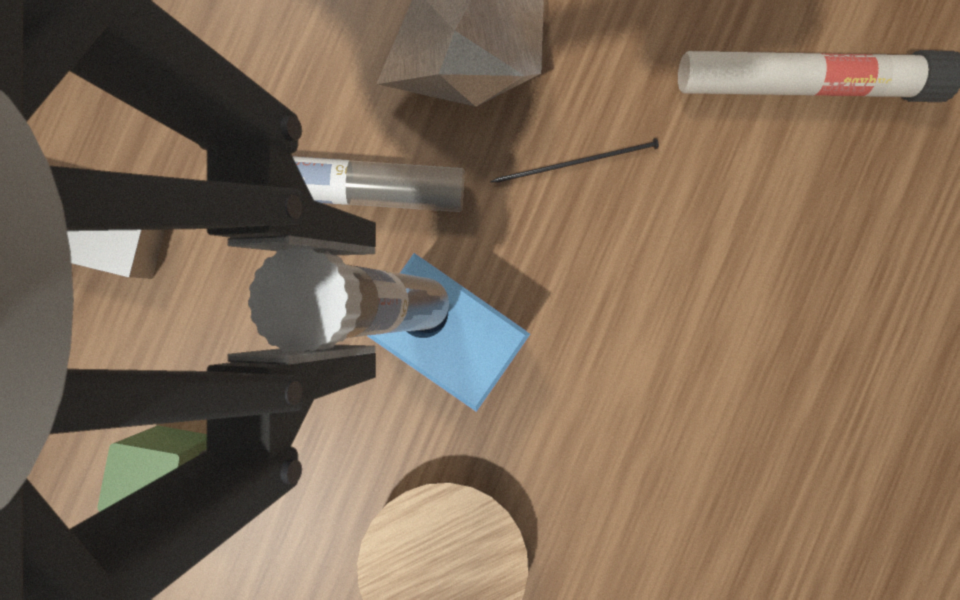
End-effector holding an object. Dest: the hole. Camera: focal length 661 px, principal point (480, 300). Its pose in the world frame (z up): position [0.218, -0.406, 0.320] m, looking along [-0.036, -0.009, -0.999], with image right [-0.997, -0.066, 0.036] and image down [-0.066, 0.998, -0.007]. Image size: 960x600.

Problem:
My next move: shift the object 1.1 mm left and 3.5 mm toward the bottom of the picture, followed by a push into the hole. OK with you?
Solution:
No. Tilt the object's back end 13° right, pivoting on its leading end. Then make that move, and slide it straight in.
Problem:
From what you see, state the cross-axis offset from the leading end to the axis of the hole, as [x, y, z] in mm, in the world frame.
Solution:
[0.9, 3.5, 0.0]
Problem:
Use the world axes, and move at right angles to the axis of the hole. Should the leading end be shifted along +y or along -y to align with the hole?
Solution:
+y
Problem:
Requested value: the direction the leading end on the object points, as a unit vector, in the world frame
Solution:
[-0.23, -0.01, -0.97]
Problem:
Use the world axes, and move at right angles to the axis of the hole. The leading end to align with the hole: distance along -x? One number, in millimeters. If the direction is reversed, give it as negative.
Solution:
-0.9
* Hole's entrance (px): (423, 312)
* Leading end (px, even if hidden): (424, 303)
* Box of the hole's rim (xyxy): [397, 287, 448, 338]
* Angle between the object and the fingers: 11°
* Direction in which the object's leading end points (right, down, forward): [0.20, 0.01, 0.98]
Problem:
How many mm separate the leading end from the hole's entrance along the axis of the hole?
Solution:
Hard to tell when looking along the axis: probably 0 to 22 mm. A side view would help.
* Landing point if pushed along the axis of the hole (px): (425, 303)
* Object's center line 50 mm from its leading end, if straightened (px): (416, 303)
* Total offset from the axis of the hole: 3.6 mm
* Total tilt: 13°
